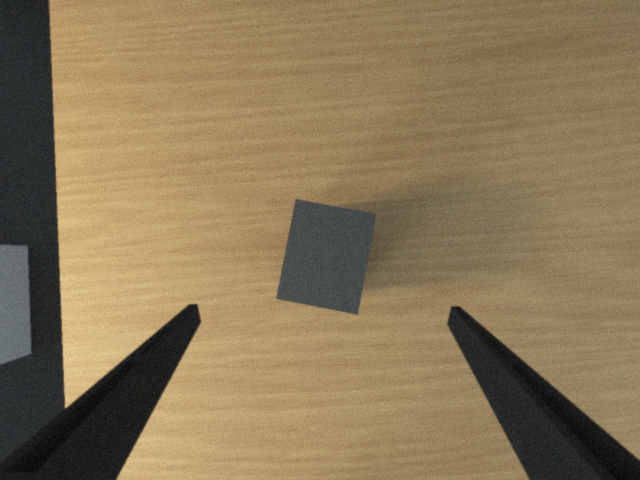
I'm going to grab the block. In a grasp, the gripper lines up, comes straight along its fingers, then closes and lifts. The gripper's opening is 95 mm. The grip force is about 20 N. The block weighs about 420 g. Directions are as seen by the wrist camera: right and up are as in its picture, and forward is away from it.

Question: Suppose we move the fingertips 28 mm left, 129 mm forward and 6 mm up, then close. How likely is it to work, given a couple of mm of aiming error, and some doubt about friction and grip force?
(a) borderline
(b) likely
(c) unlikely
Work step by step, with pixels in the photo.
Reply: Open fingertips: (233, 265) and (344, 265)
Their height above the table: 68 mm
Way in: a finger hits the block at (346, 290).
Answer: c

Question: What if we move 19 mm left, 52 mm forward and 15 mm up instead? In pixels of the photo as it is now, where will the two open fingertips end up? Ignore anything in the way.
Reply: (207, 262) and (372, 263)

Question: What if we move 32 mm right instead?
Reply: (283, 313) and (534, 315)

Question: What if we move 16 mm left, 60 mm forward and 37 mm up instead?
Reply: (216, 225) and (374, 226)

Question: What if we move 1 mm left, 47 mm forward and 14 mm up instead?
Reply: (235, 264) and (406, 265)
